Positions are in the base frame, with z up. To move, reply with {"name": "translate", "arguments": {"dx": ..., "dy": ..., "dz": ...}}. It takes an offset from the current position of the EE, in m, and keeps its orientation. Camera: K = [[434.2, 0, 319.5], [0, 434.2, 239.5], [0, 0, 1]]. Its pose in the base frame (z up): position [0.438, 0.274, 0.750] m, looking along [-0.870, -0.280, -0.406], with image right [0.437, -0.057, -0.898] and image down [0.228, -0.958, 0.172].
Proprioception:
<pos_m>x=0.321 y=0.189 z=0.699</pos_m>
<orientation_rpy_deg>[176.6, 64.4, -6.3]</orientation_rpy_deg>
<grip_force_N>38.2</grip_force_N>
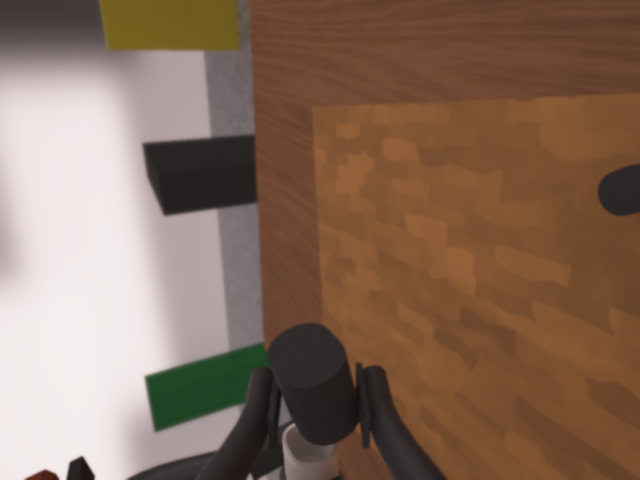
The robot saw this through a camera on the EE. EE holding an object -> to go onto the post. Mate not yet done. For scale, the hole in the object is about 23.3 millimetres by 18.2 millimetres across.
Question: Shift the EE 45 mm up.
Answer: {"name": "translate", "arguments": {"dx": 0.000, "dy": 0.000, "dz": 0.045}}
